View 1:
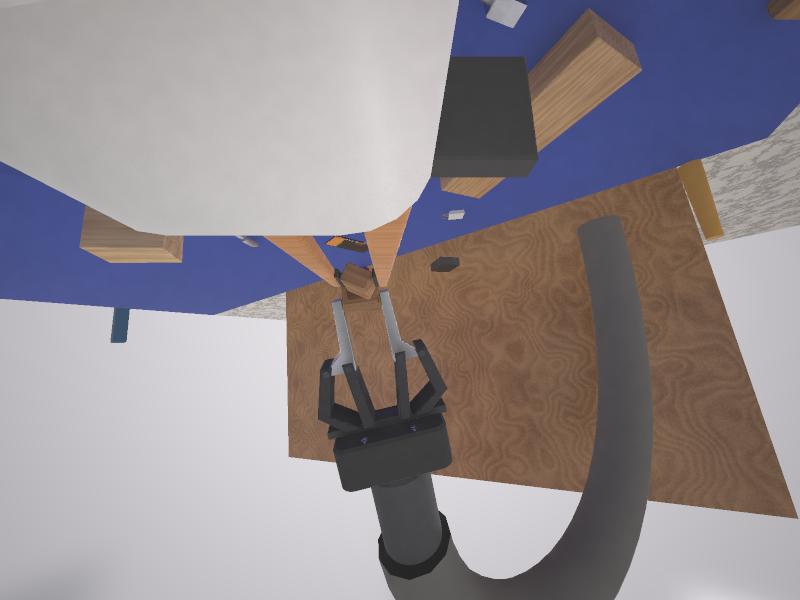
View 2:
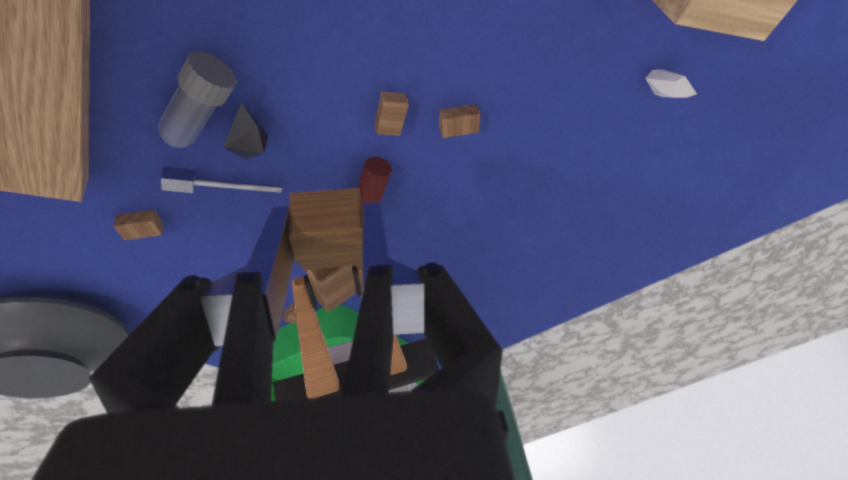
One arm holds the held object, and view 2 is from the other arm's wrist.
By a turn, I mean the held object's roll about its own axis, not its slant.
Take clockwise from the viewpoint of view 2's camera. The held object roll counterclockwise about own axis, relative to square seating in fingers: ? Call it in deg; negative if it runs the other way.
24
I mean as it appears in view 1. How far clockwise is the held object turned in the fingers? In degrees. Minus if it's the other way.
24
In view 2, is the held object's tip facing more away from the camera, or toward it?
toward
